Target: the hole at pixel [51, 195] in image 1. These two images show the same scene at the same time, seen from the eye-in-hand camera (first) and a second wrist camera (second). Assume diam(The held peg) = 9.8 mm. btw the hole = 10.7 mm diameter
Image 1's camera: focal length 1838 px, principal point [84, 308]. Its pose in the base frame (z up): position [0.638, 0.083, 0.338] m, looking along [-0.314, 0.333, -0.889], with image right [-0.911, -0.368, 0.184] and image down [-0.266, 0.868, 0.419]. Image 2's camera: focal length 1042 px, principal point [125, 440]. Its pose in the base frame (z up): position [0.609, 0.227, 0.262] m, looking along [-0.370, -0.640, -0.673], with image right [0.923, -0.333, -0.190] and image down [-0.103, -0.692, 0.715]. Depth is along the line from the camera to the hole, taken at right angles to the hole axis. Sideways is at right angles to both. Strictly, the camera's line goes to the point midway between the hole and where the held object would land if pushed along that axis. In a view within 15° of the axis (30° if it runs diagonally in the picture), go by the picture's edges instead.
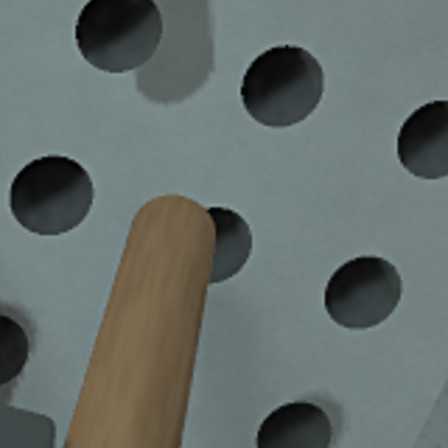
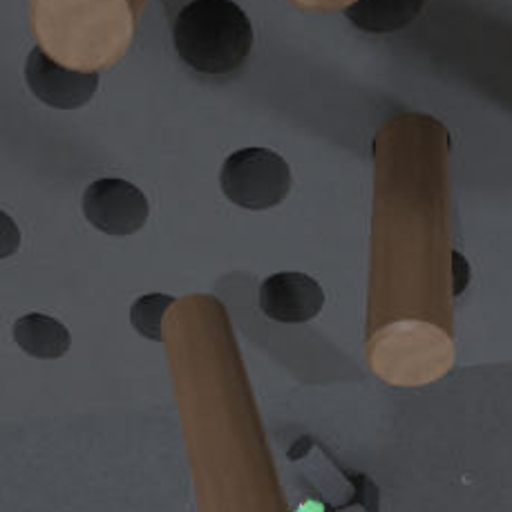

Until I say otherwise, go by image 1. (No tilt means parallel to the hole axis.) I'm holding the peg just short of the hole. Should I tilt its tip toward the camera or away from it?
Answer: Toward the camera.
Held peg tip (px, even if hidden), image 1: [173, 233]
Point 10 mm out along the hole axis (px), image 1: [65, 226]
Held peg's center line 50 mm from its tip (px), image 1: [130, 413]
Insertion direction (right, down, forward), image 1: [-0.18, -0.42, 0.89]
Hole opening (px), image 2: [255, 179]
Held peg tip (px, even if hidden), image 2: [194, 320]
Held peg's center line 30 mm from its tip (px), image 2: [229, 454]
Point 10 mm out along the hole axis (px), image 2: [247, 217]
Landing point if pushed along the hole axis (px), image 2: [215, 228]
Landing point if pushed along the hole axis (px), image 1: [132, 164]
